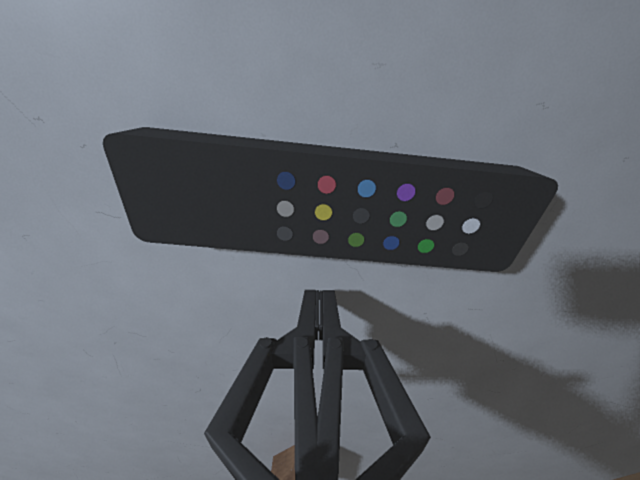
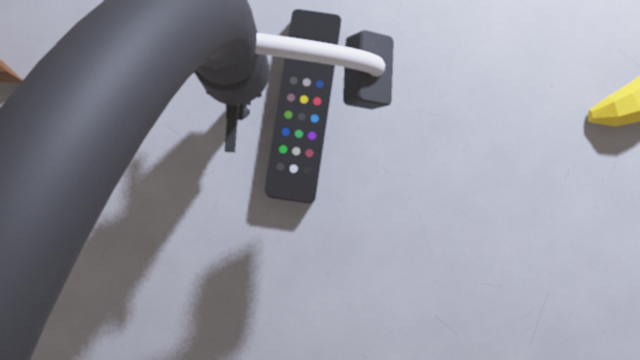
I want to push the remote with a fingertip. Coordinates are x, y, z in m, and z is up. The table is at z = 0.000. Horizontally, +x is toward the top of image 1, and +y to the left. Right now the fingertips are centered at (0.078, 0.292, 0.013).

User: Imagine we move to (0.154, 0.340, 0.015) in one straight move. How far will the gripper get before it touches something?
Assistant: About 0.031 m
